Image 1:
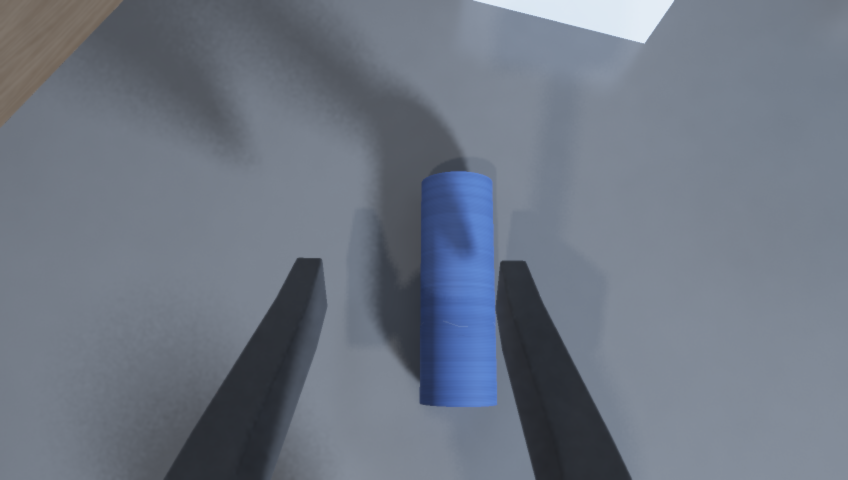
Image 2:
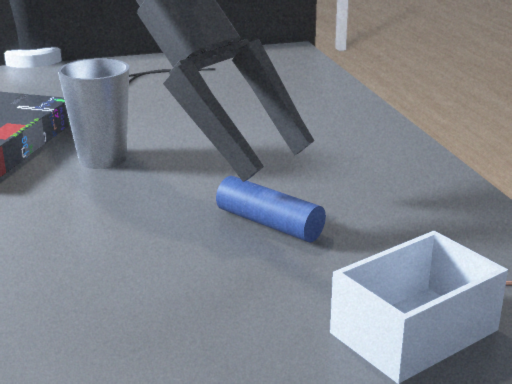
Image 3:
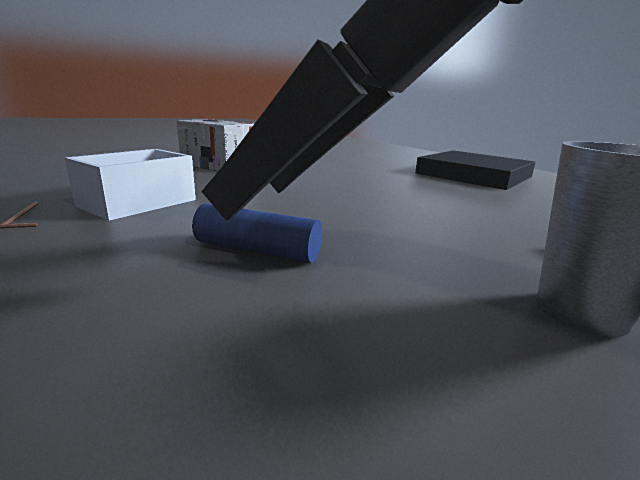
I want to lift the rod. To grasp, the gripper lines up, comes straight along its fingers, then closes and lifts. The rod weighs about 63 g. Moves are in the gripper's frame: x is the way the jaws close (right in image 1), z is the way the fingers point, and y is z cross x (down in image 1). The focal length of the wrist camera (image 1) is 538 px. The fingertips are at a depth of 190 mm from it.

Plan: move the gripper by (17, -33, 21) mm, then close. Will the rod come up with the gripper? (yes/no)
no

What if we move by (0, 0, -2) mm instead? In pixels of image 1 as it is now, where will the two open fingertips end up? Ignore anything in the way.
(324, 287) and (498, 289)

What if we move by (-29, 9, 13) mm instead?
(256, 281) and (416, 283)

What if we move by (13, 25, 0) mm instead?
(364, 336) and (526, 338)
